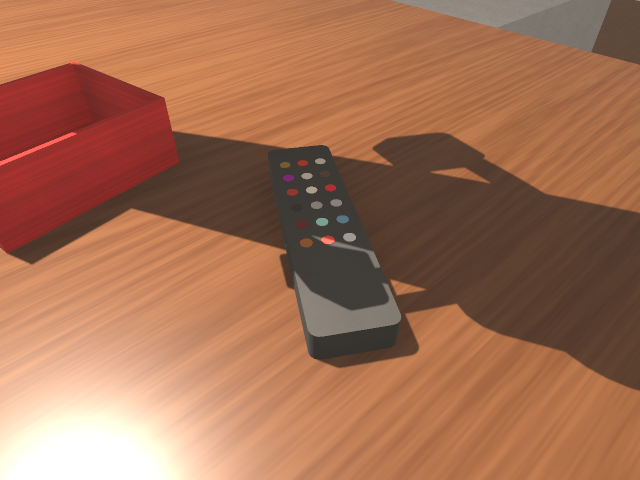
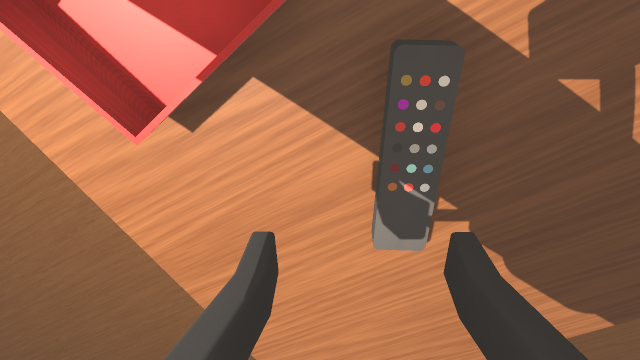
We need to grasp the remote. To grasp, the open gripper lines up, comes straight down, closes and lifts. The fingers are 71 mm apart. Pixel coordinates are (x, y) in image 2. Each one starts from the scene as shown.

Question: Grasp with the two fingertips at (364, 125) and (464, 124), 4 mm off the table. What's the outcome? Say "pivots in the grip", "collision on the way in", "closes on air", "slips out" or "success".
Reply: success

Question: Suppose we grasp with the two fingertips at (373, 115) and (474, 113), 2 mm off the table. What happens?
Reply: It's held firmly, and lifts cleanly.

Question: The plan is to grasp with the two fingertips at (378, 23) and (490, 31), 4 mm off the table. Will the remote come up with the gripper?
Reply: No.

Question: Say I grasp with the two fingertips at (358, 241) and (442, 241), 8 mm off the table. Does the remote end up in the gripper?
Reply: Yes

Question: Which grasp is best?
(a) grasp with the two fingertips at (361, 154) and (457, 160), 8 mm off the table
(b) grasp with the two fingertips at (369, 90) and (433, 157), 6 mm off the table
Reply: (a)

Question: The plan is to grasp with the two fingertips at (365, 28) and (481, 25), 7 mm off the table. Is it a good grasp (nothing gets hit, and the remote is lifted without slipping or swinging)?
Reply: No

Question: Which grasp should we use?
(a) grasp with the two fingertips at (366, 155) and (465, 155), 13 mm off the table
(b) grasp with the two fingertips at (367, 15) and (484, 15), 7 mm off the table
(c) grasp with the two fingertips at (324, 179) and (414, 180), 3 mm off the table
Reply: (a)

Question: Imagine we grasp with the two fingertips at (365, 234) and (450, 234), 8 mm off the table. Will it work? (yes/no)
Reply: yes
